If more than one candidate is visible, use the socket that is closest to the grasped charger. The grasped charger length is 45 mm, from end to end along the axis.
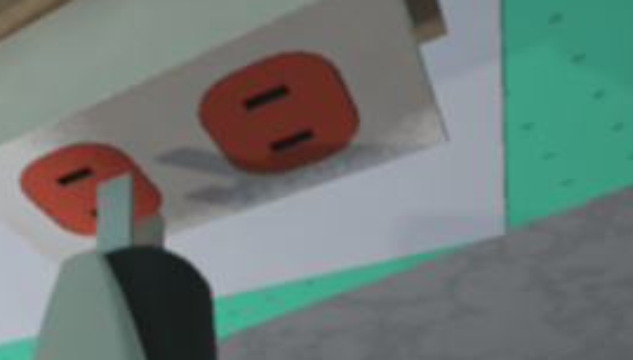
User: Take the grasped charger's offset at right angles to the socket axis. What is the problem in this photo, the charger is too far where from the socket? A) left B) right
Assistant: B

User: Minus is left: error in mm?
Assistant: 7.7 mm

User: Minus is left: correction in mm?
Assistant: -7.7 mm

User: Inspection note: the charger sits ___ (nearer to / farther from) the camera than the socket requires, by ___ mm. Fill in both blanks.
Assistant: Nearer to, 9.2 mm
